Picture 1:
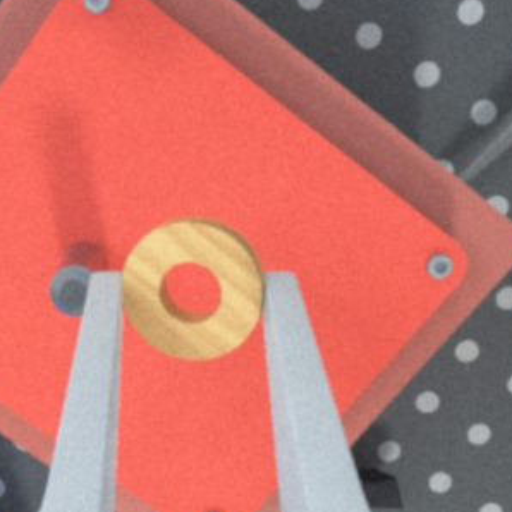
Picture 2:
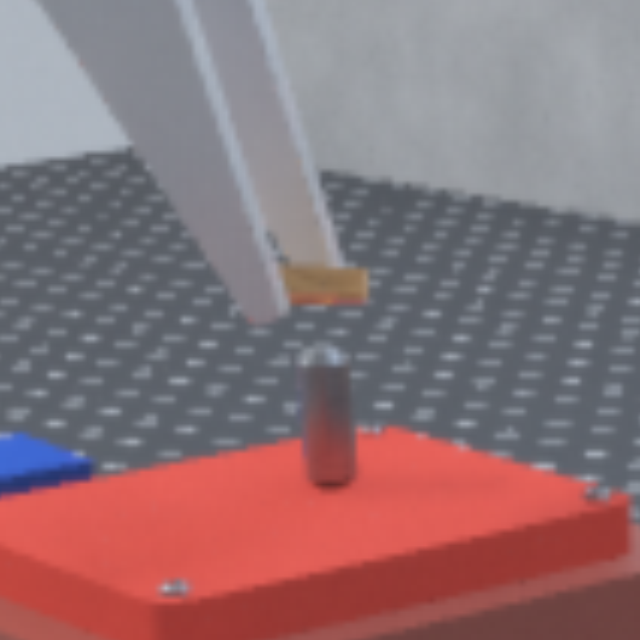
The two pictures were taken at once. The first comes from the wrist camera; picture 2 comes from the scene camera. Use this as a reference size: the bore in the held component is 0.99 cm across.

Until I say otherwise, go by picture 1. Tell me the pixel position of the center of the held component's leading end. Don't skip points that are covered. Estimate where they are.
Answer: [196, 283]
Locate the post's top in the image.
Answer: [74, 294]
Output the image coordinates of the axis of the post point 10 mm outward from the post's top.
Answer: [68, 310]
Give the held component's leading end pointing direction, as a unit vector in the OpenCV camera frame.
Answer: [0.28, -0.31, 0.91]
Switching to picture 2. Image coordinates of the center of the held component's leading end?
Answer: [300, 300]
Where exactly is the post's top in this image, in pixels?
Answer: [321, 348]
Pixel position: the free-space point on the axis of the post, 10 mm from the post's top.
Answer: [316, 290]
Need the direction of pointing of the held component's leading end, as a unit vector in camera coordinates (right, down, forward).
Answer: [0.01, 0.99, 0.12]
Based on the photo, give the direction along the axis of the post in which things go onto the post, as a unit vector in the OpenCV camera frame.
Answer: [0.01, 0.93, 0.36]
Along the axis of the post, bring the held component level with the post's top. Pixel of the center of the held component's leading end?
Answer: [307, 375]
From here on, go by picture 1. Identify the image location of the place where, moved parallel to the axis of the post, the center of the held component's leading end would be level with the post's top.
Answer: [194, 265]
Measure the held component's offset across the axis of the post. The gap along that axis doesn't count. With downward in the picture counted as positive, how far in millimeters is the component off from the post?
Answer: -5.4 mm
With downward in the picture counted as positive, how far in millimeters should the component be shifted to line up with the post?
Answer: +5.4 mm
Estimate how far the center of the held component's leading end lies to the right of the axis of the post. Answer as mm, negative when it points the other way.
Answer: 20.6
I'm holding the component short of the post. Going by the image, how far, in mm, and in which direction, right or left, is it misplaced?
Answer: 20.6 mm, right
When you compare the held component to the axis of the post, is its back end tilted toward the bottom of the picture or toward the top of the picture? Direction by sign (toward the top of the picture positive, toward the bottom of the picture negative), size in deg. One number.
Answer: -3
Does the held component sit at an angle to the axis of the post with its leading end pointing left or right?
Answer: right
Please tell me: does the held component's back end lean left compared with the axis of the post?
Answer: yes
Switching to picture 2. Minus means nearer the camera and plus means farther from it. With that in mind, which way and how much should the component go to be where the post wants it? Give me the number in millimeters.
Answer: +21.1 mm
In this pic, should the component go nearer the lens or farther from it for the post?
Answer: Farther
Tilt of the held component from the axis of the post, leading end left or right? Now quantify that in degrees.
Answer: 3 degrees left
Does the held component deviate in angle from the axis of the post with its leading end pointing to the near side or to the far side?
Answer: near side
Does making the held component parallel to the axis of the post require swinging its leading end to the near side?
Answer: no
